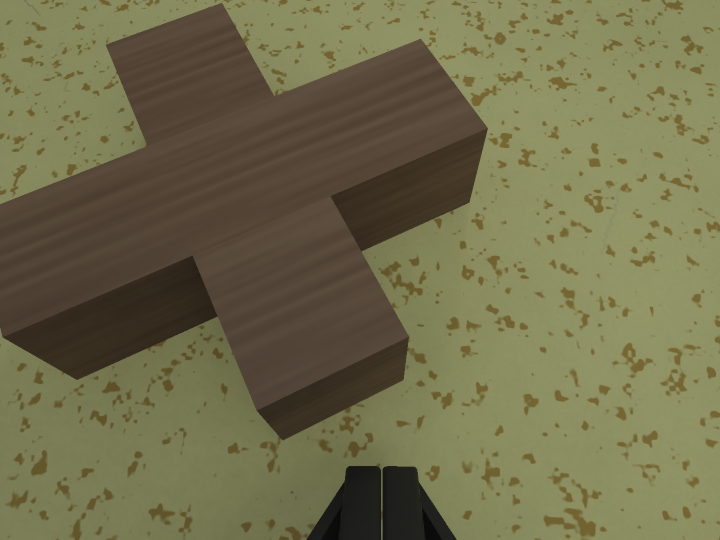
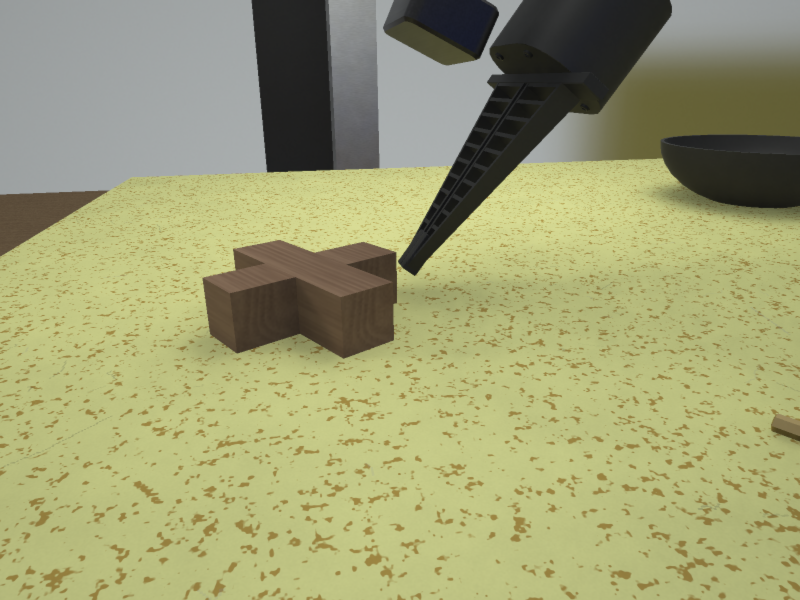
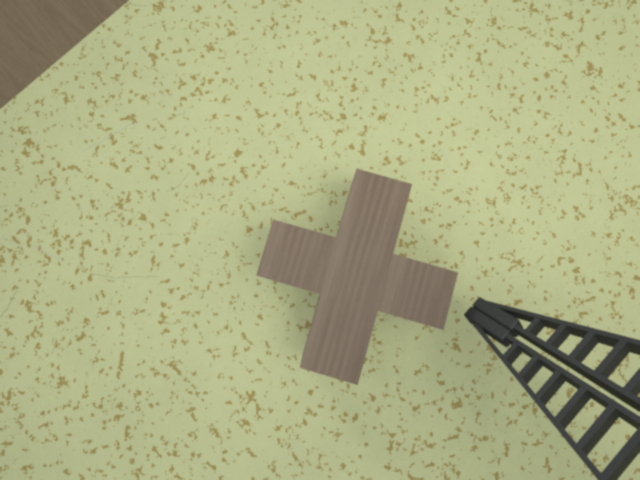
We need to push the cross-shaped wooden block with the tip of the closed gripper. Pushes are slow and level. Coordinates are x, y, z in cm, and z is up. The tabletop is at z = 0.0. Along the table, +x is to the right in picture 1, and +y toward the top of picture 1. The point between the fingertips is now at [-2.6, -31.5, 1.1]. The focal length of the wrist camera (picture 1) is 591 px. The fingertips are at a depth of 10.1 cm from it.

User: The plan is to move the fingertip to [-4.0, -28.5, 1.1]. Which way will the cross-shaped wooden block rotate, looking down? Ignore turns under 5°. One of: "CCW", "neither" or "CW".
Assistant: neither
